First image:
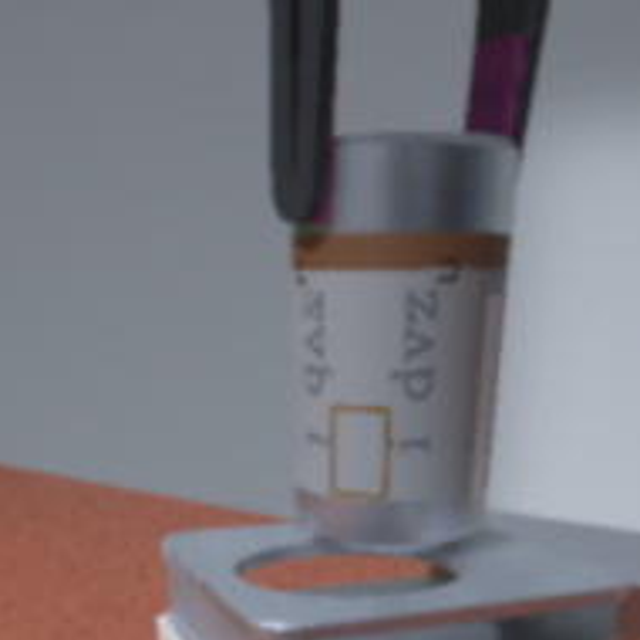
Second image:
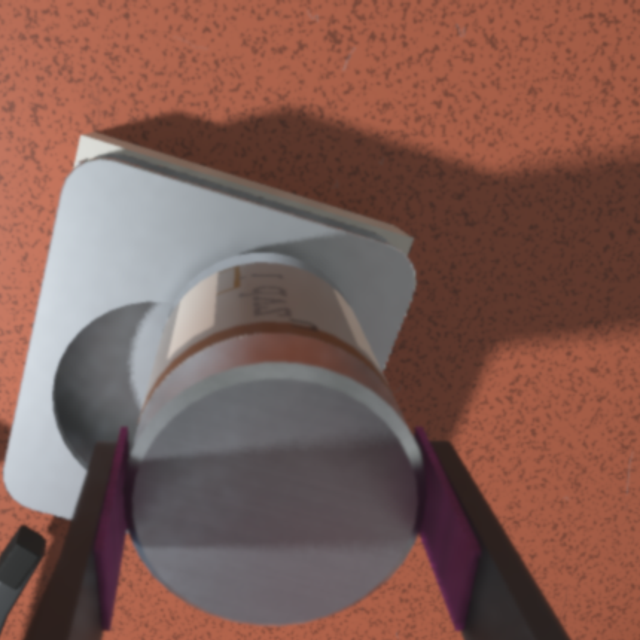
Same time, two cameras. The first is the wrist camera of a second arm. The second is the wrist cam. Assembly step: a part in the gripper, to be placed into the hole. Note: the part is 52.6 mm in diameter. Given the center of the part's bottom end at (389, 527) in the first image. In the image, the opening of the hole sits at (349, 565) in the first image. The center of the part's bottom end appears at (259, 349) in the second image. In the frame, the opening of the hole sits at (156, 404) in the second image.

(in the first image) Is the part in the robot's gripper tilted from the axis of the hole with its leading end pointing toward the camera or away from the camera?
away
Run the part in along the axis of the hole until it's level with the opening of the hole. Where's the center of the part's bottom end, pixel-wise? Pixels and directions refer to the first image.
(388, 539)
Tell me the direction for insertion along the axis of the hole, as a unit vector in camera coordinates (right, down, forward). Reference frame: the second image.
[-0.01, -0.40, 0.92]
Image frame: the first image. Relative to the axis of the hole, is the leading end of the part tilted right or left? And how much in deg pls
0°
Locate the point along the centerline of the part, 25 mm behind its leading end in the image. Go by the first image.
(392, 431)
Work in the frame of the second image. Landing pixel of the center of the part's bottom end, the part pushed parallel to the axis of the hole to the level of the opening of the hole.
(259, 346)
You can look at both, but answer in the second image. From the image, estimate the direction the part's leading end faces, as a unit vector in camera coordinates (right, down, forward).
[0.02, -0.44, 0.90]
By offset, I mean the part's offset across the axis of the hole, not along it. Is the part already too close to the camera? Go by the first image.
No
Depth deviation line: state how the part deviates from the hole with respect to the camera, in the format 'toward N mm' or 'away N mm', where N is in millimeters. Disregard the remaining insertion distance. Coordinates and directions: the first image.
away 31.3 mm
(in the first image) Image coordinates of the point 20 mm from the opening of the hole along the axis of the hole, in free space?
(350, 481)
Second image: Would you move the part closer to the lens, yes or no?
No
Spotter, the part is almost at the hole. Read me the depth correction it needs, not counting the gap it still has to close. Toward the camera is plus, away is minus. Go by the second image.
-17.3 mm
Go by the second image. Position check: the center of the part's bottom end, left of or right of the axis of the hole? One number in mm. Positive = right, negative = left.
28.1
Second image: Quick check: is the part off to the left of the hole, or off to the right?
It's off to the right.
